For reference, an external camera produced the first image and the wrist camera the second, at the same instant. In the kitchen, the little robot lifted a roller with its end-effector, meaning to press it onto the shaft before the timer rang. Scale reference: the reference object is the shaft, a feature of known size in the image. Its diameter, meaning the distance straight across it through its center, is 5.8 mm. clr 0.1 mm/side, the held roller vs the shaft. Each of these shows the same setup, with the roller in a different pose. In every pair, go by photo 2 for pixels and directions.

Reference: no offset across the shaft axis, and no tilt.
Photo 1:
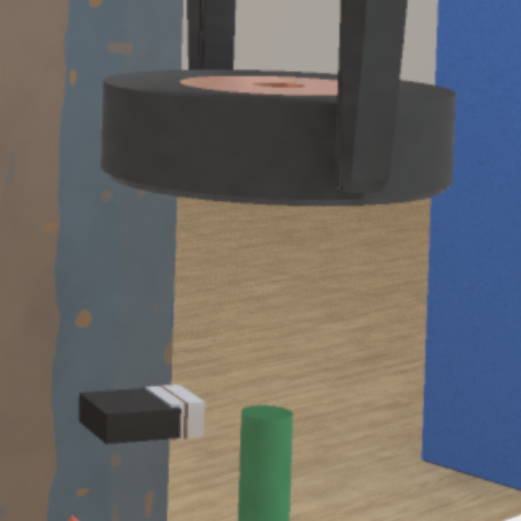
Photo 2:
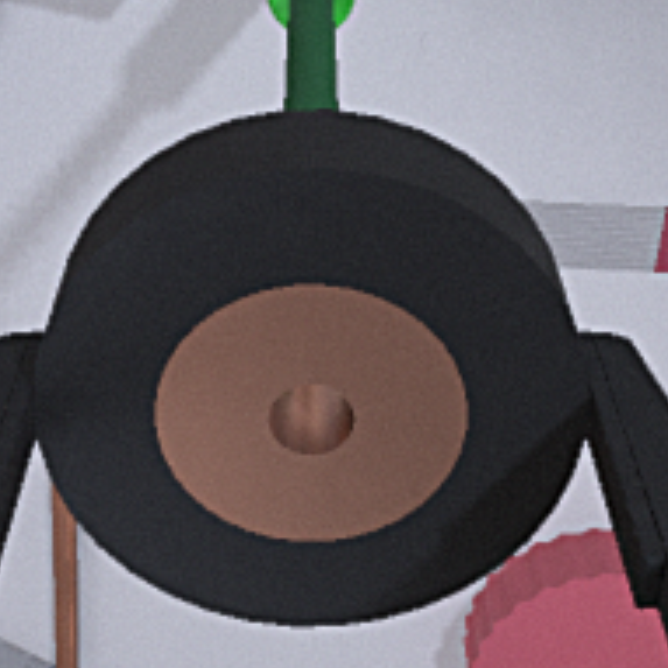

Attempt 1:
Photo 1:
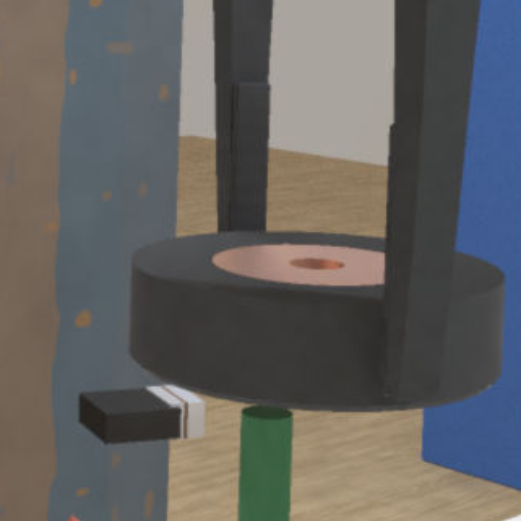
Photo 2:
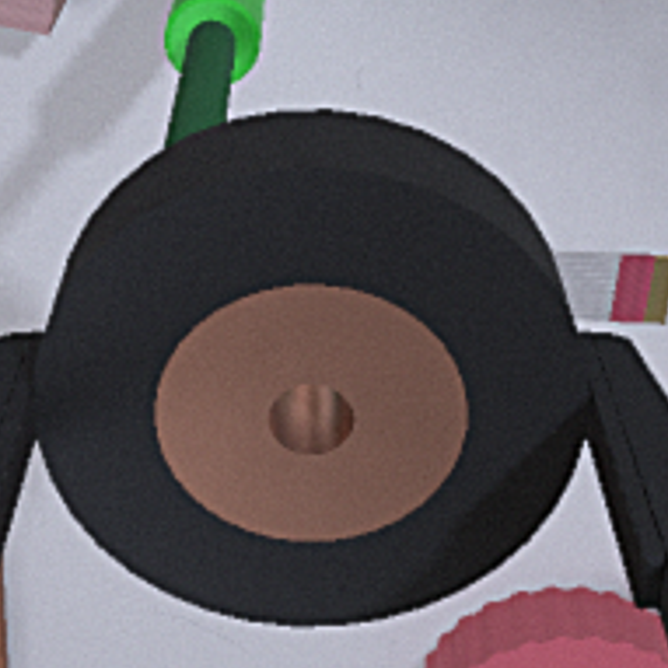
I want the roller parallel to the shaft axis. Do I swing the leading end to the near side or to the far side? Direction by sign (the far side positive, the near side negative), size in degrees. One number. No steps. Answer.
0

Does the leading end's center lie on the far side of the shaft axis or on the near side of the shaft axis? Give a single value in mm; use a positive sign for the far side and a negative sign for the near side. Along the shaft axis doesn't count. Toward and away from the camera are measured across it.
-1.3

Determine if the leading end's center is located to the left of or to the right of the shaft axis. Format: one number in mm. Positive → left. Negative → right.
-11.7

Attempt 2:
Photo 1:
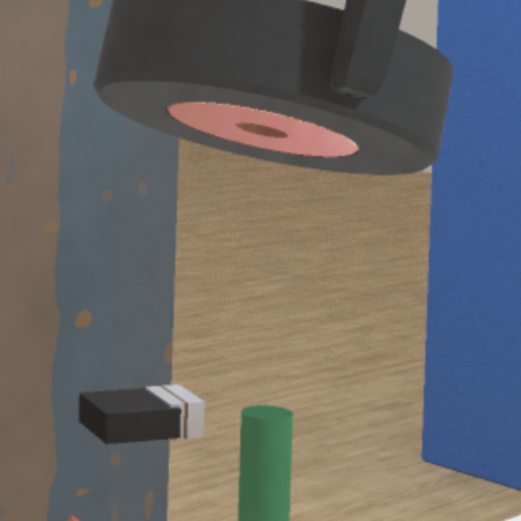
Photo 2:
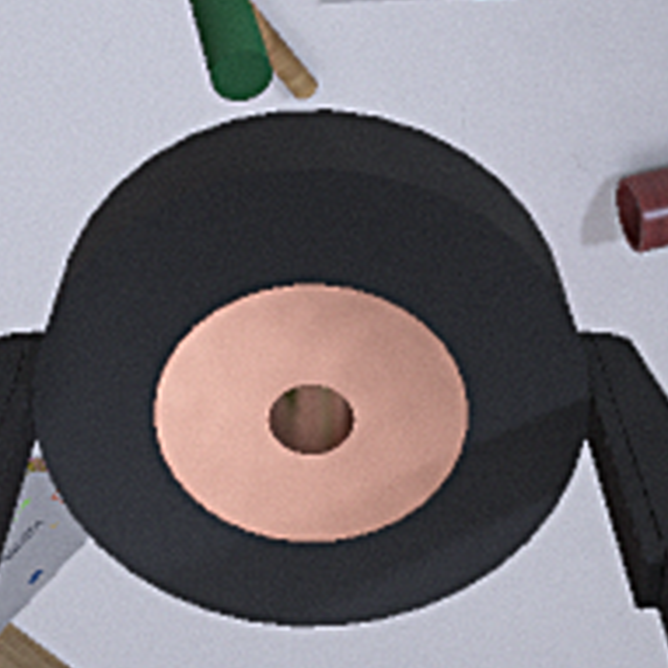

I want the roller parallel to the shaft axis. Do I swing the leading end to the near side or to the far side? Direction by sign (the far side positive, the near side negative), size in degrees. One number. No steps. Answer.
-18

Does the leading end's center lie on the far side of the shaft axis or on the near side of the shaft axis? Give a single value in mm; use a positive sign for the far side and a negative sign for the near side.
+1.5

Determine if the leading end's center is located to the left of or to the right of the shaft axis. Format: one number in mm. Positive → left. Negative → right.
+0.6

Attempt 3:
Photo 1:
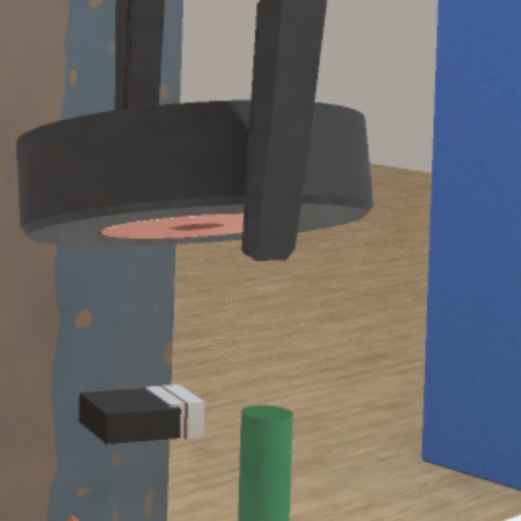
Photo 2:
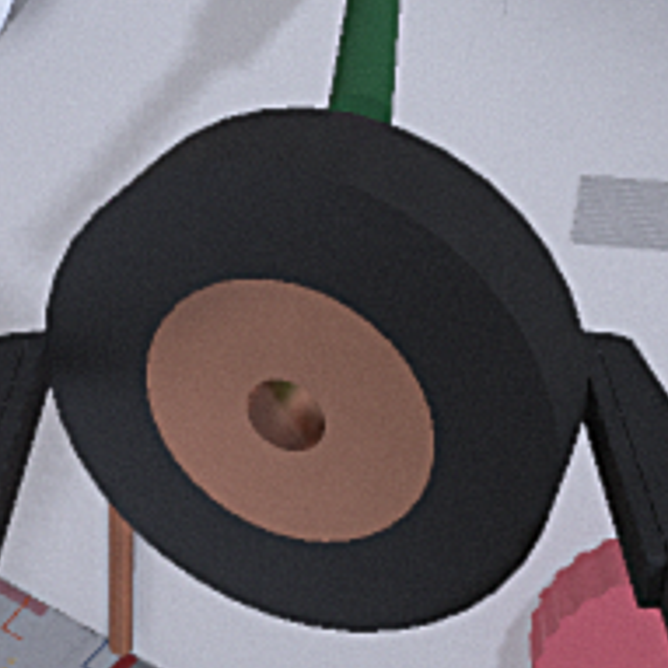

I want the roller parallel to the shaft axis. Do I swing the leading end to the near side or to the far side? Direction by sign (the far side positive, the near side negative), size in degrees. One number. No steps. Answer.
+2

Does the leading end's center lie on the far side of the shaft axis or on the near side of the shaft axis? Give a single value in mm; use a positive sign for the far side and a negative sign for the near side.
+8.9

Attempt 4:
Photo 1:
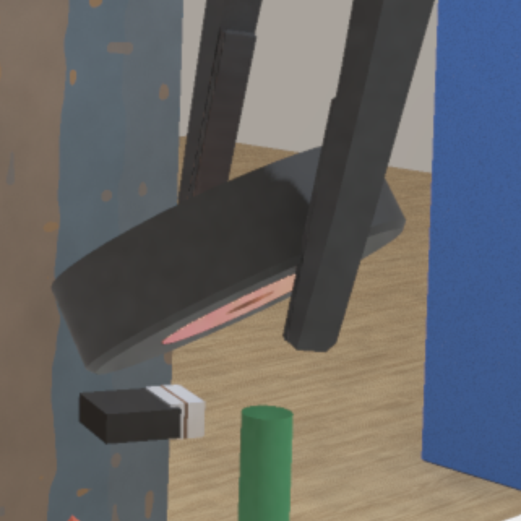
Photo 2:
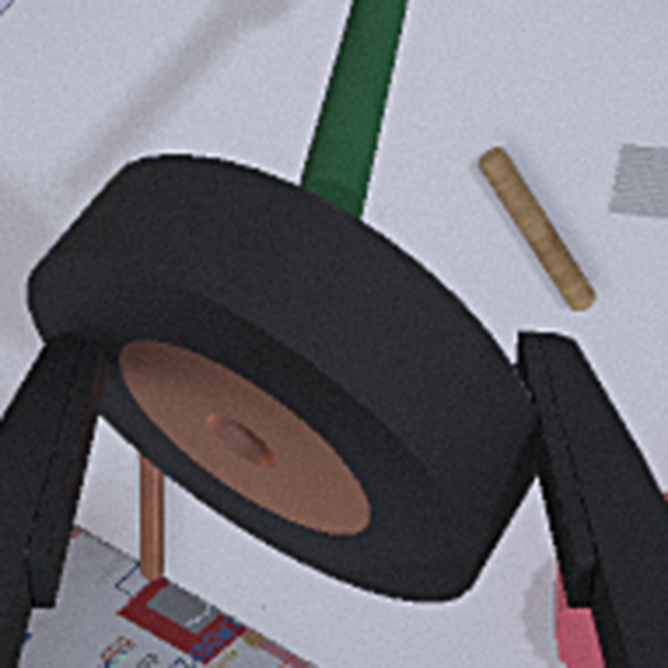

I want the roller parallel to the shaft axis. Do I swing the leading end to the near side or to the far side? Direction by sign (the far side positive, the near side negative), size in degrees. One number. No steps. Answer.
+25

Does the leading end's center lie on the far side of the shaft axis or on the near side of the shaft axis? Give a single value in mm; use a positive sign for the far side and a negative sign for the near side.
+2.7

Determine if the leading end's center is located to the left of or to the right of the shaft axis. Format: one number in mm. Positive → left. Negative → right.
-1.5

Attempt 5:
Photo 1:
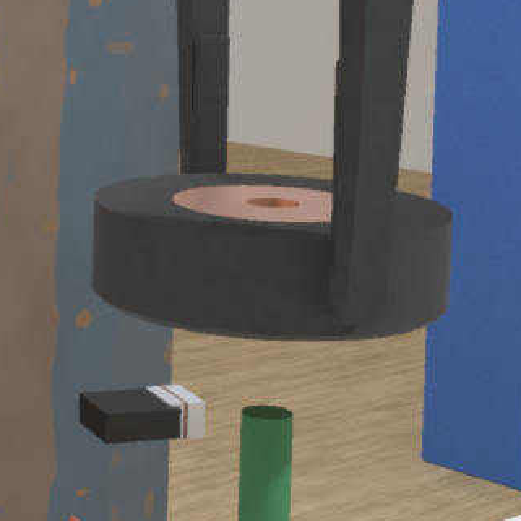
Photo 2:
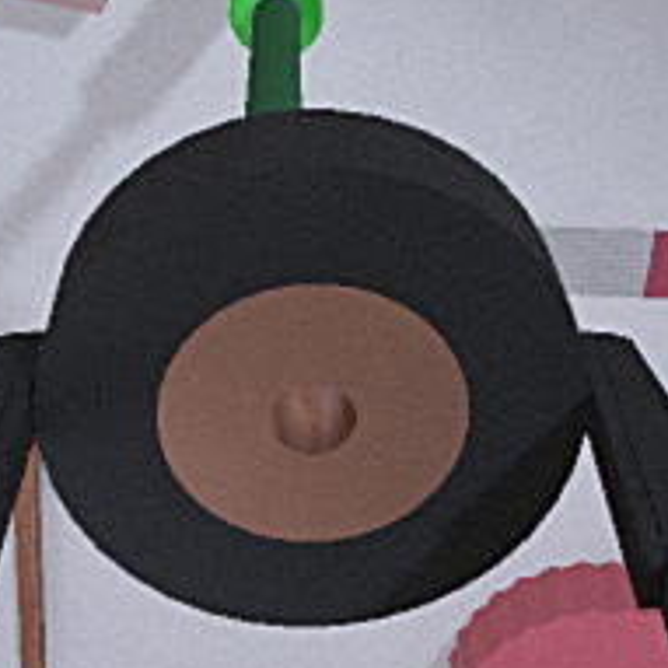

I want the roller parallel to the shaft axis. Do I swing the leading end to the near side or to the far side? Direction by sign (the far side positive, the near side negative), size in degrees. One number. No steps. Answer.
0

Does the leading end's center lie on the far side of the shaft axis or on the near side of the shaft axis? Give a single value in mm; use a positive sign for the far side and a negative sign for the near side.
+1.7

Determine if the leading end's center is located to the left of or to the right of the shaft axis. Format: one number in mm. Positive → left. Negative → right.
-3.2
